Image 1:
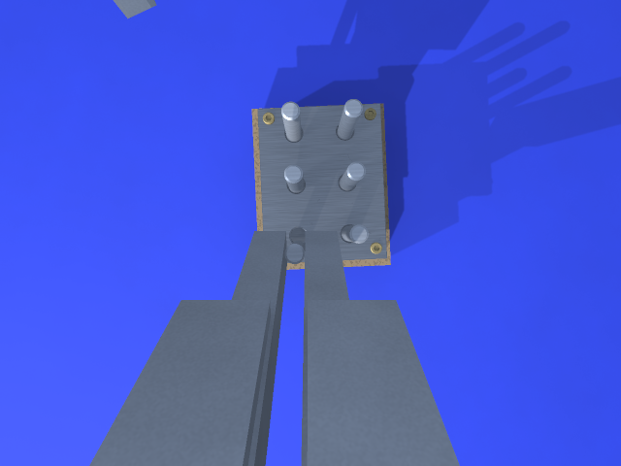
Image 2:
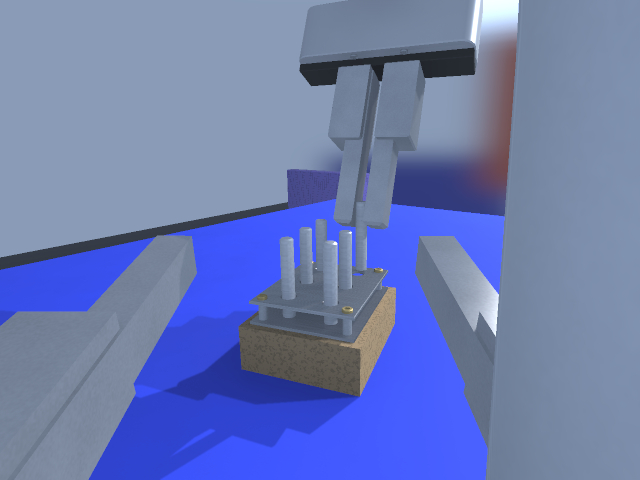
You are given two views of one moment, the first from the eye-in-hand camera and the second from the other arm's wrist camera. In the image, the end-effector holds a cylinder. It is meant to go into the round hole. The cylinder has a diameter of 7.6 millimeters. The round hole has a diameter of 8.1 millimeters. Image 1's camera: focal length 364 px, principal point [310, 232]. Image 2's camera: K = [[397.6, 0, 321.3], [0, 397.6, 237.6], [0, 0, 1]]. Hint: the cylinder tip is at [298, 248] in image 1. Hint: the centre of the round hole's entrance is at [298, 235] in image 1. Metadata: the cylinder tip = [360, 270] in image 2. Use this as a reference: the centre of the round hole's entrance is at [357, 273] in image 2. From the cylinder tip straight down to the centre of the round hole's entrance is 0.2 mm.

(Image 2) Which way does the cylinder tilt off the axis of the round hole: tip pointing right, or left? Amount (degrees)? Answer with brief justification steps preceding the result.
Tip at [360, 270]
30 mm back along its center line: [361, 226]
If it were straight, that would be at [361, 226]
The difference has a component of 0.0 px left
At about 1.53 px/mm, that's 0.0 / 1.53 = 0.0 mm
Its tail end leans asin(0.0 / 30) = 0° that way
Final answer: 0 deg
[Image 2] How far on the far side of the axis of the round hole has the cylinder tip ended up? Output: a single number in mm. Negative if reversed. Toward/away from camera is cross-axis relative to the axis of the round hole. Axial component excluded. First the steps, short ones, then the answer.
Tip at [360, 270], round hole at [357, 273]
Gap along the axis ≈ 0.2 mm
Pushed straight in, it lands at [360, 270]
Its miss has a component of 2.8 px to the far side
Scale that way ≈ 0.5 px/mm
Offset = 2.8 / 0.5 = 5.6 mm
Final answer: 5.6
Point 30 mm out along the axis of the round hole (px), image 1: [296, 236]
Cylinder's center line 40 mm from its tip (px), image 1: [295, 252]
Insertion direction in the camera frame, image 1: [-0.01, 0.00, 1.00]
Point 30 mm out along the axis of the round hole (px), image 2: [358, 229]
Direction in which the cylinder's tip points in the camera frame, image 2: [0.01, 0.97, 0.25]
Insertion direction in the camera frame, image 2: [0.01, 0.97, 0.25]
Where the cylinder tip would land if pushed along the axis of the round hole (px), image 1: [298, 248]
